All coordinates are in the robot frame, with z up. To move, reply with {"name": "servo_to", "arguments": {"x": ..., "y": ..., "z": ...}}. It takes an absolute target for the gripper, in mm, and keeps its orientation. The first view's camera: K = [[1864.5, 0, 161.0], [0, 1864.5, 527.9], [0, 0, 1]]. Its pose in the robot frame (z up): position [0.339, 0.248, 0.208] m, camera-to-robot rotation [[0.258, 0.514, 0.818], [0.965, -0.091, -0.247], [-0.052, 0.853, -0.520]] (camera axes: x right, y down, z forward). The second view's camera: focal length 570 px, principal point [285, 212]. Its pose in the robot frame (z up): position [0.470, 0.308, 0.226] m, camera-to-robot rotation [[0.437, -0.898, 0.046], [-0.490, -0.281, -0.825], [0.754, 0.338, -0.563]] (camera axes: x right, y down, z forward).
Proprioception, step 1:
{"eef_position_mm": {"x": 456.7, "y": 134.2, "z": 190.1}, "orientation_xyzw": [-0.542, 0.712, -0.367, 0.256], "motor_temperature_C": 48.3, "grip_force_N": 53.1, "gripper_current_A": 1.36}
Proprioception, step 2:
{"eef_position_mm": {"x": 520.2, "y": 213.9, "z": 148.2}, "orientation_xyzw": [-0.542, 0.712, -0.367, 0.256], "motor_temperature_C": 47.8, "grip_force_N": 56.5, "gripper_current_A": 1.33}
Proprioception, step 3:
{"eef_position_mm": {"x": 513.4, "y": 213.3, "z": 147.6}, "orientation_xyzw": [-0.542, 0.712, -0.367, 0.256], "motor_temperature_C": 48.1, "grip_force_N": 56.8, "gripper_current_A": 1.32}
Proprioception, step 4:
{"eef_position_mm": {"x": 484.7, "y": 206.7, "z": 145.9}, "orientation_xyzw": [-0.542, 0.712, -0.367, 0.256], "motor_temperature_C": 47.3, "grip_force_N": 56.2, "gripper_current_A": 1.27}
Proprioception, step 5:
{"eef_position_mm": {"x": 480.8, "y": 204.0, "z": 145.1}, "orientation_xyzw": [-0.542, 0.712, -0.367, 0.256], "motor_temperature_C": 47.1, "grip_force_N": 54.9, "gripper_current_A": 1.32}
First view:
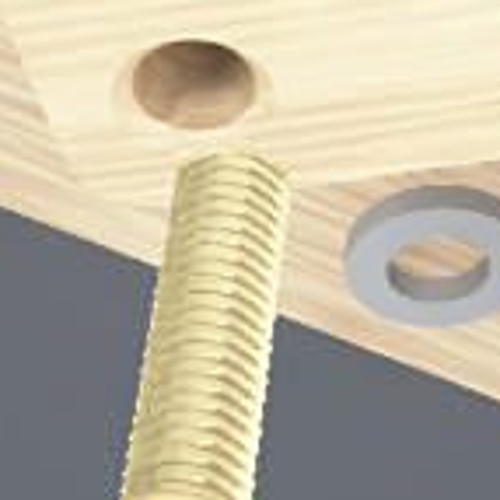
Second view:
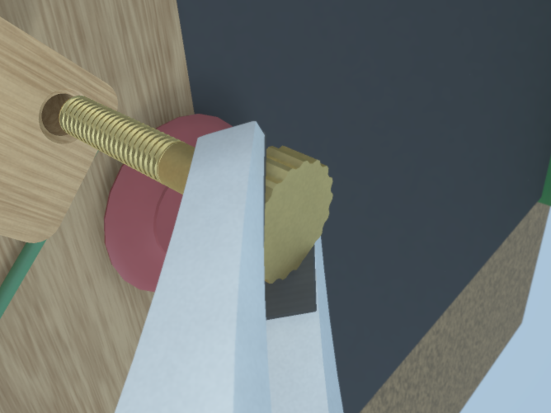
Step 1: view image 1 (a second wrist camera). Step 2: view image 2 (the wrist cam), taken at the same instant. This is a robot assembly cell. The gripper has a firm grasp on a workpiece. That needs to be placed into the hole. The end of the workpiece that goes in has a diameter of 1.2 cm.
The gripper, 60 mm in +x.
{"name": "servo_to", "arguments": {"x": 540.8, "y": 204.0, "z": 145.1}}

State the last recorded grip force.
54.9 N

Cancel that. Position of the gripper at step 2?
{"x": 520.2, "y": 213.9, "z": 148.2}

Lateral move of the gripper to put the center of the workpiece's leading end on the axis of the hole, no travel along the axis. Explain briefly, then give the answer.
Now at {"x": 480.8, "y": 204.0, "z": 145.1}
Move by {"x": -1.4, "y": -4.3, "z": 0.0}
x: 480.8 - 1.4 = 479.4
y: 204.0 - 4.3 = 199.7
z: 145.1 + 0.0 = 145.1
So: {"name": "servo_to", "arguments": {"x": 479.4, "y": 199.7, "z": 145.1}}
